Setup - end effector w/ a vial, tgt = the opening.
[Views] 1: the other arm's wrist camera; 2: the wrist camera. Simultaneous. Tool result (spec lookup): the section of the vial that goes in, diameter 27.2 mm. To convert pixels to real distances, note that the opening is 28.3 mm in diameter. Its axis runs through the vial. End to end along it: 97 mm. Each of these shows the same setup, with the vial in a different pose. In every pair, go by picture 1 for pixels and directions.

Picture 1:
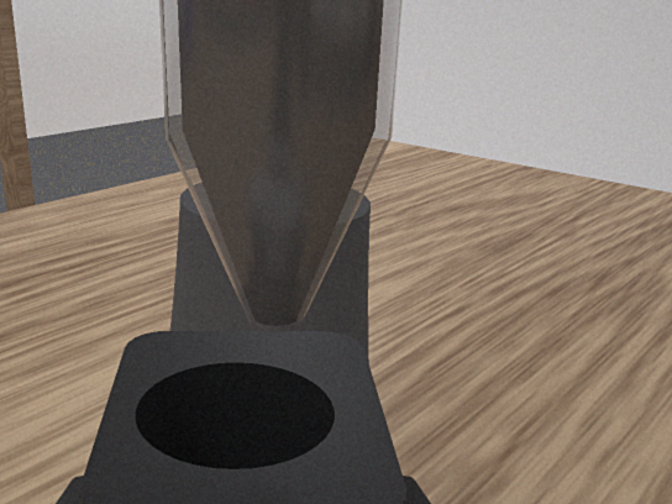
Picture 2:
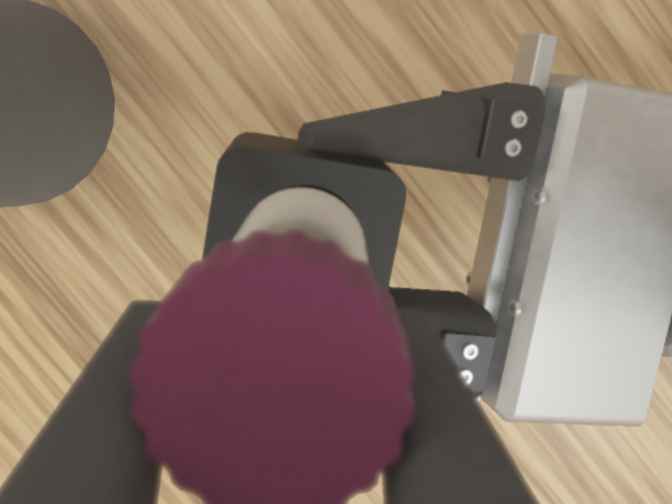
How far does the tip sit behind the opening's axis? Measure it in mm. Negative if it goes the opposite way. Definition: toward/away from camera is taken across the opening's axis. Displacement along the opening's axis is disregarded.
1.1

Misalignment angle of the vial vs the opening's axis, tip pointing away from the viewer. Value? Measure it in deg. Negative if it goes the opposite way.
-3.9

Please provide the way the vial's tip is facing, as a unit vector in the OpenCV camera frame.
[0.01, 0.91, 0.42]

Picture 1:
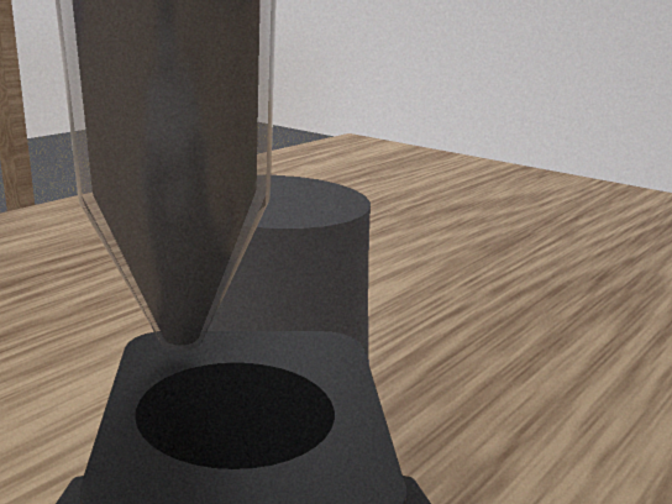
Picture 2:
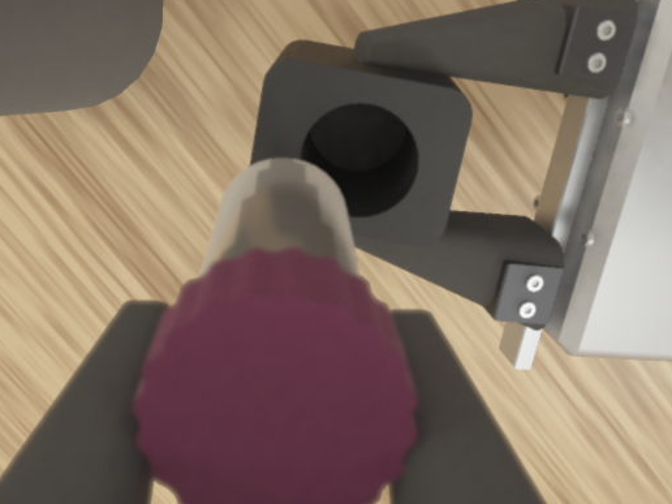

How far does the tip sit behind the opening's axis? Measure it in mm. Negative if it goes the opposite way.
17.1

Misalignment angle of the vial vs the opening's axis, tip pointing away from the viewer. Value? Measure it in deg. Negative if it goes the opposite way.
4.3

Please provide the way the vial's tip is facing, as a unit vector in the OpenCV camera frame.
[-0.01, 0.84, 0.55]

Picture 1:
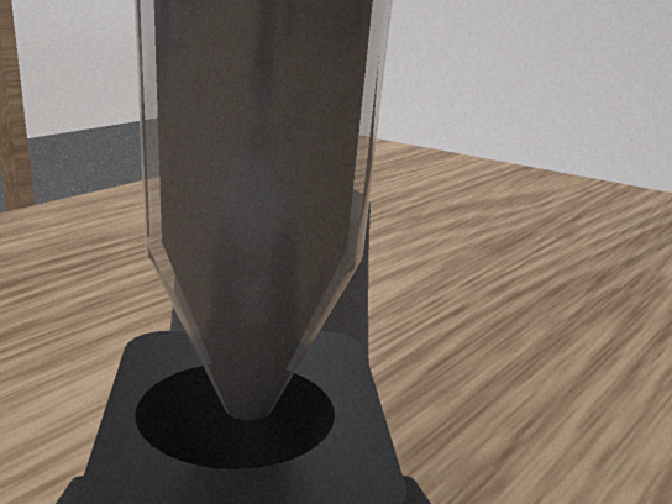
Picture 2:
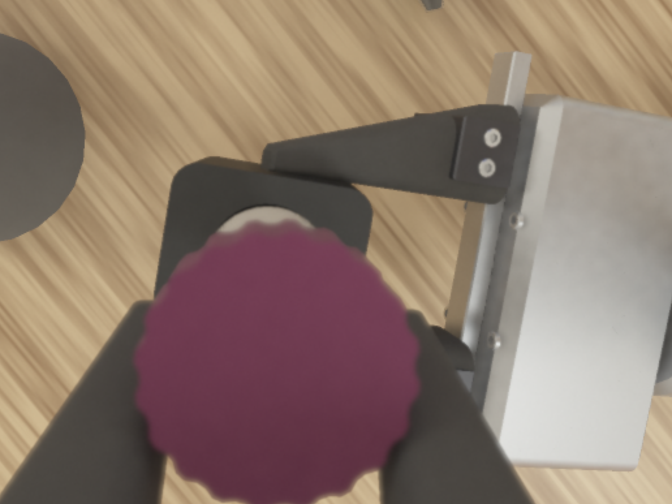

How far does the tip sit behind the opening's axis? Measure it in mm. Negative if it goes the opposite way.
0.3

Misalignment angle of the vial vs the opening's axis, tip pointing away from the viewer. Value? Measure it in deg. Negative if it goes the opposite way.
2.1

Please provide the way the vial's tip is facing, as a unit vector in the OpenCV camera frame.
[-0.03, 0.86, 0.52]

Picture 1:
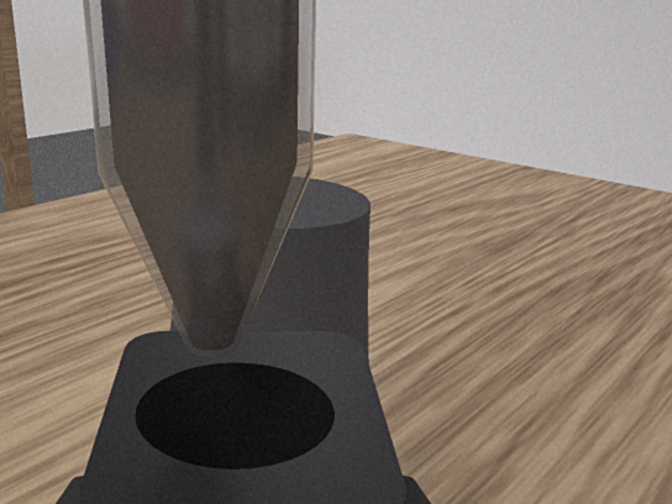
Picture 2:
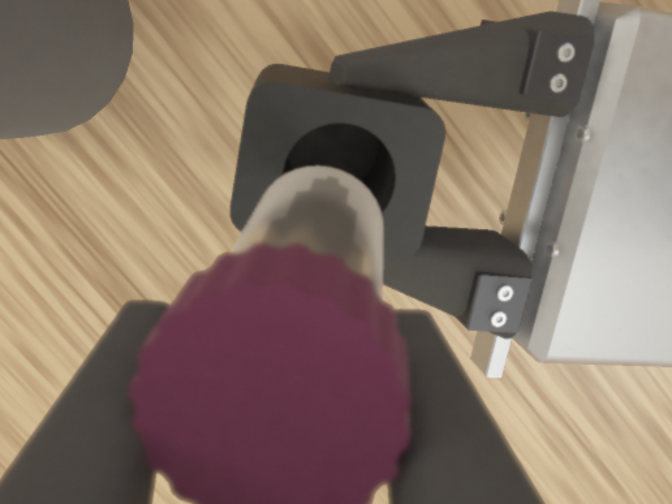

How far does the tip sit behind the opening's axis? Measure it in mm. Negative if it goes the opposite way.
2.9

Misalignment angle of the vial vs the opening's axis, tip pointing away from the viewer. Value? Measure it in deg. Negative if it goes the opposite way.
-6.0

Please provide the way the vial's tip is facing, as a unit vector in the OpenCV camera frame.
[0.02, 0.92, 0.39]
